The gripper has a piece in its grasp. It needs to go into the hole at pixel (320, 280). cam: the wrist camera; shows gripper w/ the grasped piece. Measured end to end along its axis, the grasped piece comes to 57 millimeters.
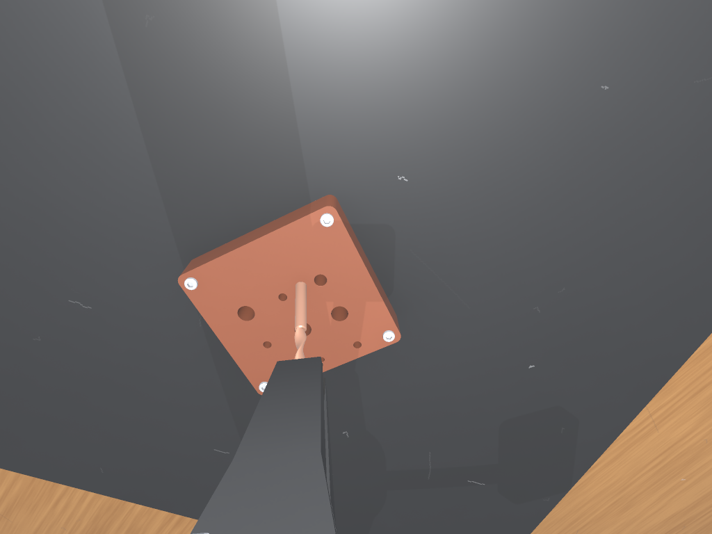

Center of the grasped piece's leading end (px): x=301, y=284
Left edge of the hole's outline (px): x=314, y=279
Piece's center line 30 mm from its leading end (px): x=300, y=338
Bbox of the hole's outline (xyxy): [314, 274, 326, 286]
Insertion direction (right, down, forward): [-0.02, -0.42, 0.91]
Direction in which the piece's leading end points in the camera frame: [-0.07, -0.71, 0.70]
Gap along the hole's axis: 0.9 mm
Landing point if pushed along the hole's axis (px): x=301, y=283
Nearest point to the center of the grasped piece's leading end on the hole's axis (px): x=320, y=281
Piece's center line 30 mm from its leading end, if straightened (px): x=294, y=318
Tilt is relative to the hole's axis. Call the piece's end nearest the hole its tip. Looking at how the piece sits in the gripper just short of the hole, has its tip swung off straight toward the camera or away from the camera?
Its tip has swung 20° toward the camera.
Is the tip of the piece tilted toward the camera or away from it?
toward
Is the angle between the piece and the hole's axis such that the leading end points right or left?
Left
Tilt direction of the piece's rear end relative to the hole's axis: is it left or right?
Right
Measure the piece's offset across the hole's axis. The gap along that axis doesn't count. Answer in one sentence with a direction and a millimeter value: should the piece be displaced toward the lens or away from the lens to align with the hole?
It should be displaced 3.1 mm toward the lens.
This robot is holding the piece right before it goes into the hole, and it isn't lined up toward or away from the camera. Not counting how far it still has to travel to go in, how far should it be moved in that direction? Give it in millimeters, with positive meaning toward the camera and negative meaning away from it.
+3.1 mm
